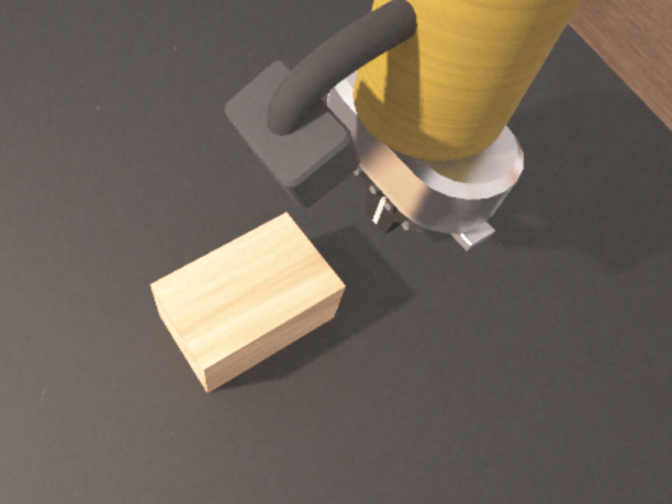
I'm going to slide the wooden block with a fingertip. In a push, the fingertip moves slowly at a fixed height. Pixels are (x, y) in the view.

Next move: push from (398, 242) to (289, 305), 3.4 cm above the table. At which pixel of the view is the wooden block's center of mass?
(247, 302)

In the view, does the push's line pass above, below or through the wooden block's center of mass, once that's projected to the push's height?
Below it

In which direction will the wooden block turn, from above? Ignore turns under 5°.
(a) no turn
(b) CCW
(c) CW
c
